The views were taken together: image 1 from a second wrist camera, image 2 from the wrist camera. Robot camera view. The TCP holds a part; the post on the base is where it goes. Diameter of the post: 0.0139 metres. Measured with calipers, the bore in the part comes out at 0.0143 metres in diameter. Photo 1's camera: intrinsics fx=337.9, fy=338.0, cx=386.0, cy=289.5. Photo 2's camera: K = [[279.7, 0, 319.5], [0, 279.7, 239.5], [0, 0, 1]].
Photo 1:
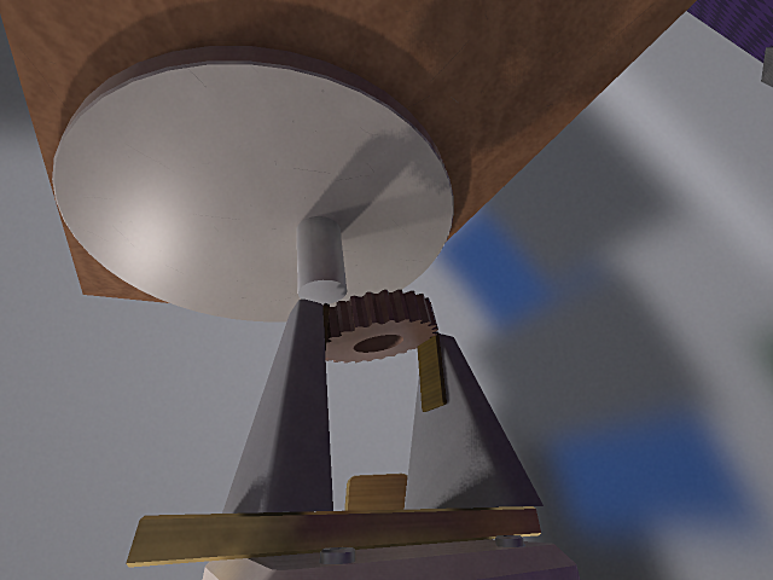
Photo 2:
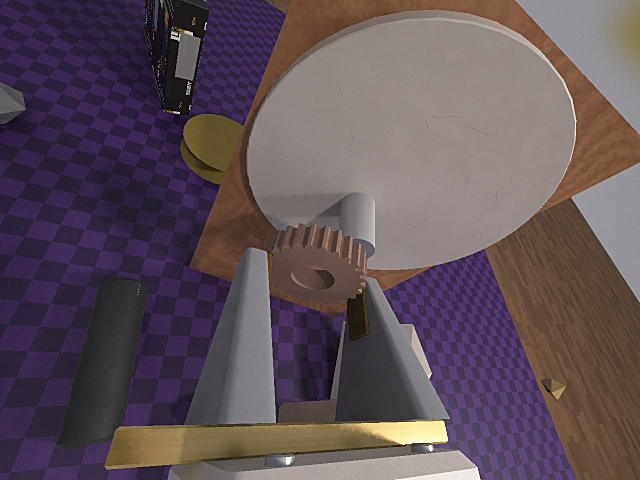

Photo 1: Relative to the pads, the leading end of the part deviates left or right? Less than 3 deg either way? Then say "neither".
Left
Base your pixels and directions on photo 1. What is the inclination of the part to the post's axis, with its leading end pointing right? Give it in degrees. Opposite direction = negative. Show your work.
Leading end at (373, 317)
10 mm back along its center line: (379, 350)
If it were straight, that would be at (378, 349)
The difference has a component of 1.7 px right
At about 3.61 px/mm, that's 1.7 / 3.61 = 0.5 mm
Its back end leans asin(0.5 / 10) = 3° that way, so its leading end points left
Final answer: -3
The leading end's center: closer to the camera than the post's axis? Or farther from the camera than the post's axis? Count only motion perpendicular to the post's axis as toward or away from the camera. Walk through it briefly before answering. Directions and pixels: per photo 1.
Photo 1: leading end at (373, 317), post at (322, 293)
Photo 2: leading end at (316, 258), post at (355, 250)
Let g be the gap along the axis, d the offset away from photo 1's camera, and s the offset to the right in photo 1
s ≈ 13.7 mm
In photo 1 it looks 8.0 mm out along the axis: 0.86 g + 0.5 d - 0.04 s = 8.0
In photo 2 it looks 3.4 mm out along the axis: 0.82 g - 0.56 d - 0.07 s = 3.4
Solving: g = 7.8 mm, d = 3.7 mm
Final answer: Farther
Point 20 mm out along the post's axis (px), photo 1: (327, 359)
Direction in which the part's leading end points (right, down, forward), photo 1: [-0.19, -0.88, 0.43]
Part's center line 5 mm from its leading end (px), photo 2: (314, 270)
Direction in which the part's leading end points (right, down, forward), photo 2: [0.16, -0.76, 0.64]
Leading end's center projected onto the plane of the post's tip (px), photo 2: (319, 239)
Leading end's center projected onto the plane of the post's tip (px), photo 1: (370, 294)
